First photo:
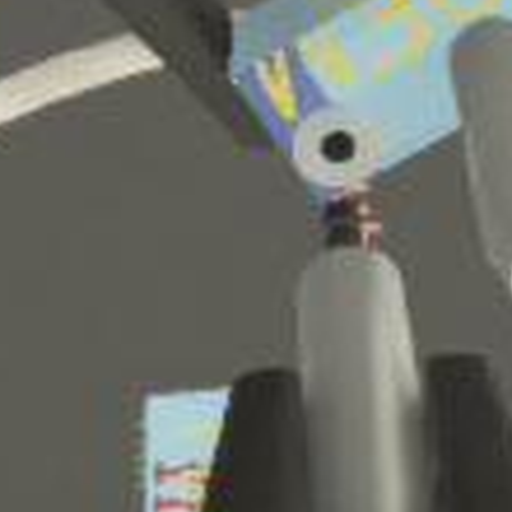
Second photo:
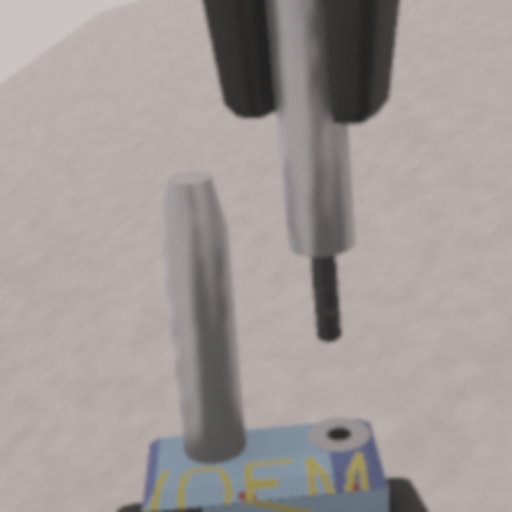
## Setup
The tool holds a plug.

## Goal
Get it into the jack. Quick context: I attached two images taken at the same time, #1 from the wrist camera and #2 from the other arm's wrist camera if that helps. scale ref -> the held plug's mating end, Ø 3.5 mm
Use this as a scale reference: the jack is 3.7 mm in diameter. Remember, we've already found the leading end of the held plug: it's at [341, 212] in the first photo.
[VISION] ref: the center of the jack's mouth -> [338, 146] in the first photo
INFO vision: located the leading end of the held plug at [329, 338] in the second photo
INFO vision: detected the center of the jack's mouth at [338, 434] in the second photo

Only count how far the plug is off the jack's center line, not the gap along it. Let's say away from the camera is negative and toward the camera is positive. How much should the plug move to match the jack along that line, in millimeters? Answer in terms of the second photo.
-1.9 mm
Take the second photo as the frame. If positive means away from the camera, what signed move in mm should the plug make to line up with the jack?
+1.9 mm
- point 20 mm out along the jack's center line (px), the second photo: [333, 309]
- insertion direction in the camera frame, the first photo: [-0.09, -0.35, 0.93]
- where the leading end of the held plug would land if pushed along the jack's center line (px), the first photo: [336, 128]
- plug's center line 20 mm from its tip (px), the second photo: [318, 201]
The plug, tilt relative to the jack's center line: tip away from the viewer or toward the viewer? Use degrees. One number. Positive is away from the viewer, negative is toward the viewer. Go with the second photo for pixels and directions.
1
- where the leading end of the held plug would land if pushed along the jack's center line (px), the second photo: [334, 441]
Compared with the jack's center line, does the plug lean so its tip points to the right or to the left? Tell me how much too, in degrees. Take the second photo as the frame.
2° right
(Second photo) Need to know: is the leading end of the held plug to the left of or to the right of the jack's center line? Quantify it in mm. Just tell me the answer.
0.7 mm left
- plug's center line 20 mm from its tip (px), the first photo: [353, 331]
